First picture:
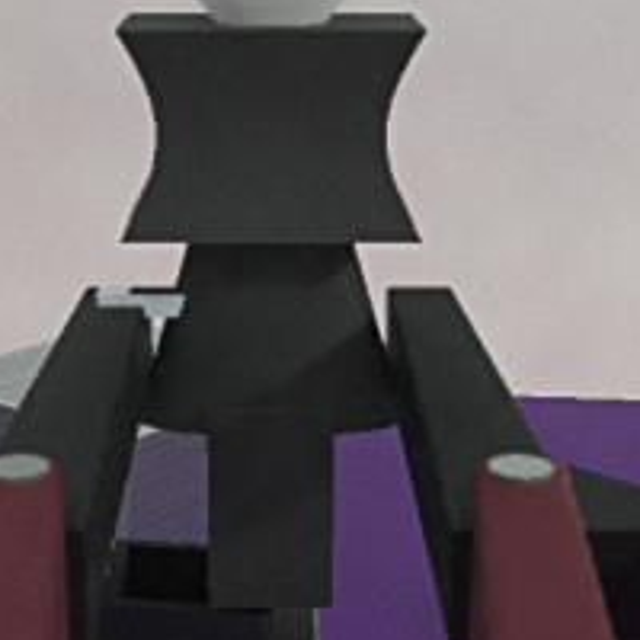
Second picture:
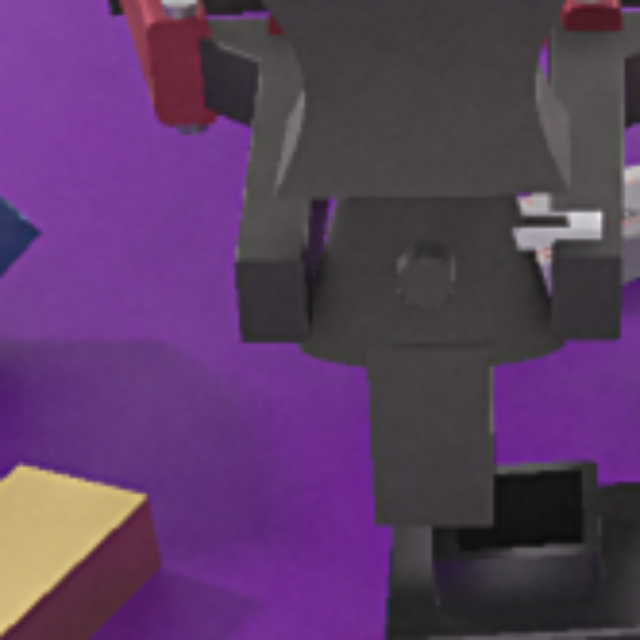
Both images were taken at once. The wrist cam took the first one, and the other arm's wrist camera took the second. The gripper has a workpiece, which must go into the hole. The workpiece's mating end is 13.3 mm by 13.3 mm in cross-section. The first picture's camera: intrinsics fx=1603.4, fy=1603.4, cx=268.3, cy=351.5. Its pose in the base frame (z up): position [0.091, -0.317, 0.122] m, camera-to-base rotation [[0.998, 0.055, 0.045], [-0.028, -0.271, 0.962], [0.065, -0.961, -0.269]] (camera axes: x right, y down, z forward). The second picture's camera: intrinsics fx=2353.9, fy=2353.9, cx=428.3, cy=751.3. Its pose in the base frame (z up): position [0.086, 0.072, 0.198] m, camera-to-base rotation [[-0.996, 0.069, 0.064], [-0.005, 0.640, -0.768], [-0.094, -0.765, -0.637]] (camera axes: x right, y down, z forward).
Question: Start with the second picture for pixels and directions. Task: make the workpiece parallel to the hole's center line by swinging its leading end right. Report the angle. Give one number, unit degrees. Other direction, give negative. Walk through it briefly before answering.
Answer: Leading end at (435, 495)
50 mm back along its center line: (422, 72)
If it were straight, that would be at (389, 78)
The difference has a component of 33.1 px right
At about 9.99 px/mm, that's 33.1 / 9.99 = 3.3 mm
Its rear end leans asin(3.3 / 50) = 4° that way, so its leading end points left
So: 4

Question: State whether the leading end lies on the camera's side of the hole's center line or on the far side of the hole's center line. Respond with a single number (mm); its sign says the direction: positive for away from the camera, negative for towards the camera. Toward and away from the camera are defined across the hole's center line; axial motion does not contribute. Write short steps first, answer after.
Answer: The second picture: leading end at (435, 495), hole at (515, 509)
The first picture: leading end at (270, 583), hole at (190, 574)
Let g be the gap along the axis, d the offset away from the second picture's camera, and s the offset to the right in the second picture
s ≈ -8.8 mm
In the second picture it looks 2.3 mm out along the axis: 0.83 g + 0.56 d + 0.01 s = 2.3
In the first picture it looks -0.5 mm out along the axis: 0.92 g - 0.4 d - 0.02 s = -0.5
Solving: g = 0.7 mm, d = 3.3 mm
So: 3.3

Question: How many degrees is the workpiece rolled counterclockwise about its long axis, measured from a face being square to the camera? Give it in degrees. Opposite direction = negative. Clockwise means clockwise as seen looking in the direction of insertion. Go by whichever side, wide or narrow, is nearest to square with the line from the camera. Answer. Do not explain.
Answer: -3
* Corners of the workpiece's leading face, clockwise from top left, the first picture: (215, 560), (325, 559), (329, 608), (212, 608)
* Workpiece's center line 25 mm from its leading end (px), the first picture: (270, 369)
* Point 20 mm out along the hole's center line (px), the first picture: (199, 406)
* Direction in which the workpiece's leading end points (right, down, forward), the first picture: [0.00, 0.96, 0.29]
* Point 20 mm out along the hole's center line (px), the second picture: (502, 354)
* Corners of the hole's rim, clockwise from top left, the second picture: (450, 476), (581, 468), (584, 544), (447, 552)
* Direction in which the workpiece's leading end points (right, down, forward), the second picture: [0.03, 0.78, 0.62]
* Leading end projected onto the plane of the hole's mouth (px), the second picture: (436, 501)
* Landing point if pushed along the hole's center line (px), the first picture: (270, 589)

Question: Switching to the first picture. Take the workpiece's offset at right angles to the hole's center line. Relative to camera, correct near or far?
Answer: Far

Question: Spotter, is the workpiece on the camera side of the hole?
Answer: Yes
